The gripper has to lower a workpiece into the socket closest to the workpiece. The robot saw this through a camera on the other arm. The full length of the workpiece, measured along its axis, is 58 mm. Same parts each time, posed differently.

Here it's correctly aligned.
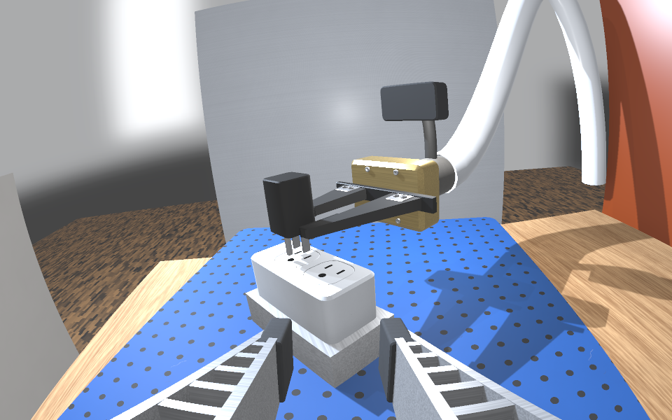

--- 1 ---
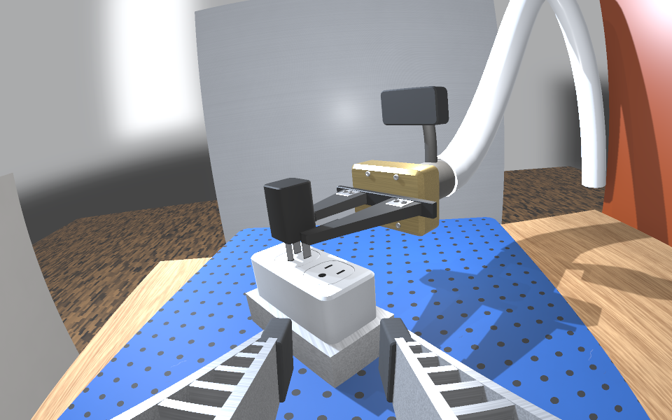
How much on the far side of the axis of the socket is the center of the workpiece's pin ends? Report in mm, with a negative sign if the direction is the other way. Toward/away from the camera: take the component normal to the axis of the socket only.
0
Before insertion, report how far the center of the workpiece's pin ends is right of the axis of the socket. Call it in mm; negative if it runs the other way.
0
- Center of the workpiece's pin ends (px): (297, 256)
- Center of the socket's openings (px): (297, 257)
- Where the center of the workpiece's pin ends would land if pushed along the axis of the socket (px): (297, 257)

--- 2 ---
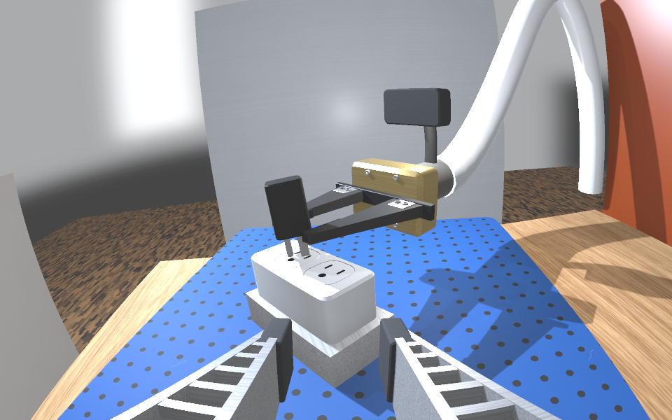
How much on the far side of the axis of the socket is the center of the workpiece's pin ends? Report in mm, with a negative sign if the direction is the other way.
1
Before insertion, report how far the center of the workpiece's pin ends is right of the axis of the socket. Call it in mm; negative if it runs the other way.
1
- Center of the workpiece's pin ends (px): (298, 254)
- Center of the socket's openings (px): (297, 257)
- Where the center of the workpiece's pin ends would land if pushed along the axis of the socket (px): (298, 256)

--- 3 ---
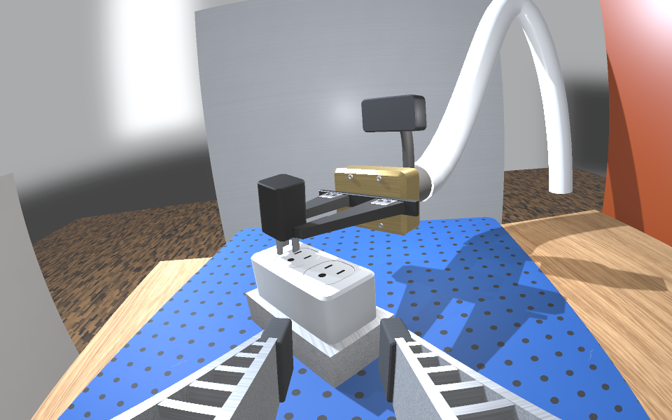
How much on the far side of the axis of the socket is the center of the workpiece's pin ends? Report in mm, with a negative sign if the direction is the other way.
10
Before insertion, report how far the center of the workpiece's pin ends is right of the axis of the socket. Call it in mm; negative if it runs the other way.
-8
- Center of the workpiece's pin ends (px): (285, 250)
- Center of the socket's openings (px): (297, 257)
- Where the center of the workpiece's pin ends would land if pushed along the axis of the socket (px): (286, 253)
